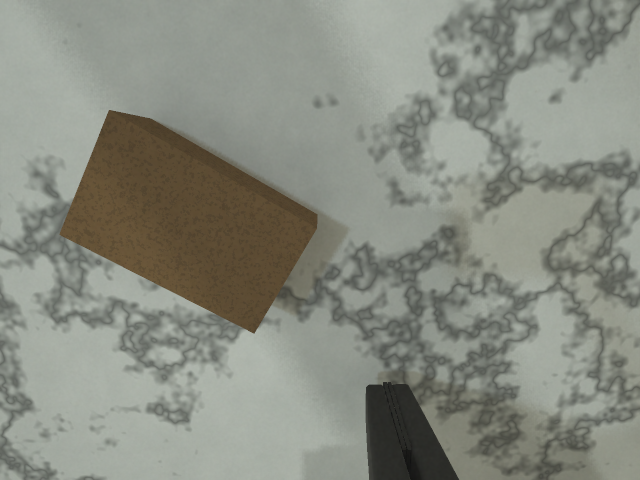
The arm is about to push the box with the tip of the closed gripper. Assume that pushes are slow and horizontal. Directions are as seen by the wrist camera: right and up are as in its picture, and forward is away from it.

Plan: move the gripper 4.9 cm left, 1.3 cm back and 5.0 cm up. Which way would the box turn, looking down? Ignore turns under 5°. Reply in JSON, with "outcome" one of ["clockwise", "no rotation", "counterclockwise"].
{"outcome": "no rotation"}

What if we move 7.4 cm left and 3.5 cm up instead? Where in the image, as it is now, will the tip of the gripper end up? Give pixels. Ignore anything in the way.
(193, 305)

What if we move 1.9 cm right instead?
(435, 397)
